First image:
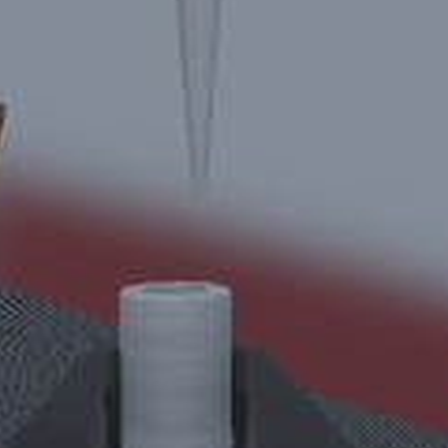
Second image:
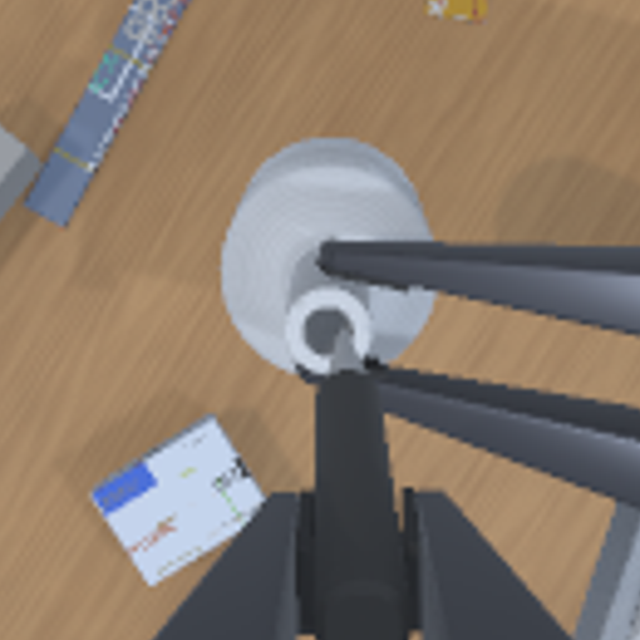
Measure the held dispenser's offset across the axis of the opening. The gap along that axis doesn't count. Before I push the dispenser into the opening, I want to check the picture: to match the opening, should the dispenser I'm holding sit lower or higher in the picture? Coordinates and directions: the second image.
lower

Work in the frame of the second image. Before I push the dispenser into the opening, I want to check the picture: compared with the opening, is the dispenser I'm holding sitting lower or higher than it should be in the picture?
higher

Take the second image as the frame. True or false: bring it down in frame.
True

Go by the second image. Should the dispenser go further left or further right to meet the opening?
left

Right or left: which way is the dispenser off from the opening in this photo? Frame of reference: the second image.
It's off to the right.
